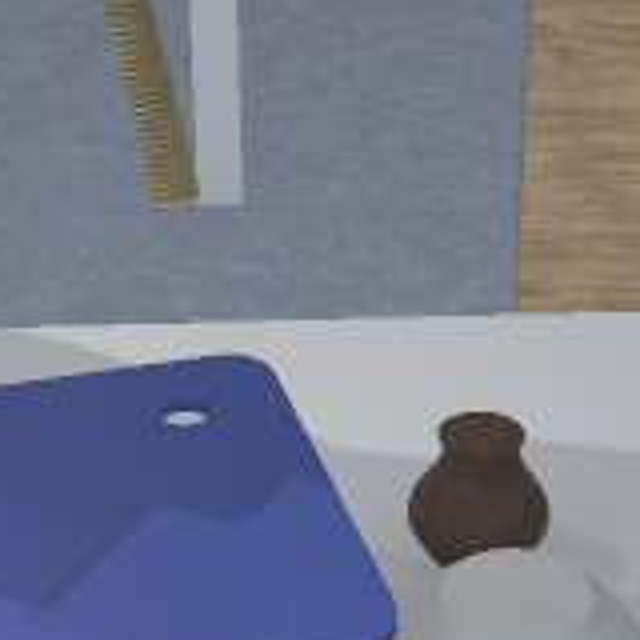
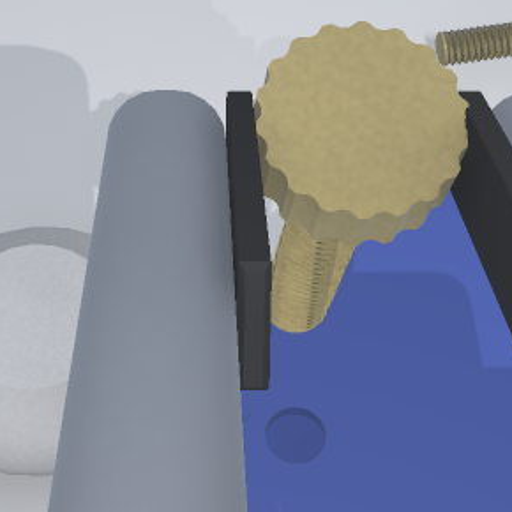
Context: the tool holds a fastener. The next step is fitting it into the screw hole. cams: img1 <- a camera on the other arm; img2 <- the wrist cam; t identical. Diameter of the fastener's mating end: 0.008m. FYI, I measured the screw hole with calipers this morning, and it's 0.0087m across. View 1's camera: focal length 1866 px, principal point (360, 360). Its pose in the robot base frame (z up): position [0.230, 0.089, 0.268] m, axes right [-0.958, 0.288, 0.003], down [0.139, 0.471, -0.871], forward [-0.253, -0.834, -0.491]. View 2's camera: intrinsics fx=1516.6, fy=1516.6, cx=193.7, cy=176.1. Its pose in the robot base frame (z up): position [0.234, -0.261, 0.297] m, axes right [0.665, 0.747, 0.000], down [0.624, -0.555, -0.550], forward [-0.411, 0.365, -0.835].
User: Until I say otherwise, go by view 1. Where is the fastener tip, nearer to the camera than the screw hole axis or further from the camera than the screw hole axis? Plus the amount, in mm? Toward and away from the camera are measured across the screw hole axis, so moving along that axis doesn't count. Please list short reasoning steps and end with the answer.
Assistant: View 1: tip at (177, 198), screw hole at (184, 412)
View 2: tip at (294, 302), screw hole at (295, 435)
Let g be the gap along the axis, d the offset away from view 1's camera, and s the offset to the right in view 1
s ≈ 0.7 mm
In view 1 it looks 36.0 mm out along the axis: 0.86 g + 0.51 d = 36.0
In view 2 it looks 15.4 mm out along the axis: 0.41 g - 0.59 d + 0.7 s = 15.4
Solving: g = 40.3 mm, d = 2.7 mm
So: Further, 2.7 mm
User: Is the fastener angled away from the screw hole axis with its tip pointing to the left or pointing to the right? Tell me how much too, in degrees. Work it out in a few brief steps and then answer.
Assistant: Tip at (177, 198)
30 mm back along its center line: (135, 29)
If it were straight, that would be at (169, 27)
The difference has a component of 34.4 px to the left
At about 6.26 px/mm, that's 34.4 / 6.26 = 5.5 mm
Its back end leans asin(5.5 / 30) = 11° that way, so its tip points to the right
So: Right, 11°
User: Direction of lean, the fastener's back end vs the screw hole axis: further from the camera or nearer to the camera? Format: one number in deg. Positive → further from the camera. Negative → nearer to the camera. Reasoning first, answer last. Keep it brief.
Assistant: If it were straight, the fastener would be seen about 66° from end-on
It's seen about 69° from end-on
Its back end leans 69 - 66 = 3° further from the camera, so its tip points nearer to the camera
So: 3
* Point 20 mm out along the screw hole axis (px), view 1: (179, 313)
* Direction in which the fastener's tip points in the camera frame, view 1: [0.18, 0.87, 0.46]
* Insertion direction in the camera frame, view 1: [0.00, 0.87, 0.49]
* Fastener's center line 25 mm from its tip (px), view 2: (322, 227)
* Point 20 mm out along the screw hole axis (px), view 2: (304, 373)
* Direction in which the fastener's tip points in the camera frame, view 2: [-0.06, 0.39, 0.92]
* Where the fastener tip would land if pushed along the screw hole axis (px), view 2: (278, 439)
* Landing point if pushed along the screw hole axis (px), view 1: (188, 405)
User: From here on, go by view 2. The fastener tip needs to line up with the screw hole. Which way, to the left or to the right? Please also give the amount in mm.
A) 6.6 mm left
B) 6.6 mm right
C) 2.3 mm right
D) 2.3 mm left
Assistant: C
